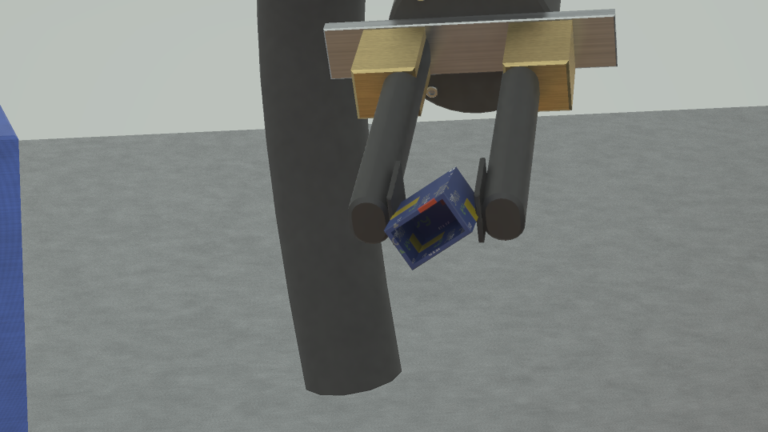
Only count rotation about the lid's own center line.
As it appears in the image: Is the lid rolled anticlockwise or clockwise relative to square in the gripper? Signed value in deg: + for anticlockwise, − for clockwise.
31
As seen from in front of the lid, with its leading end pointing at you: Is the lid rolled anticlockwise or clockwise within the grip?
anticlockwise
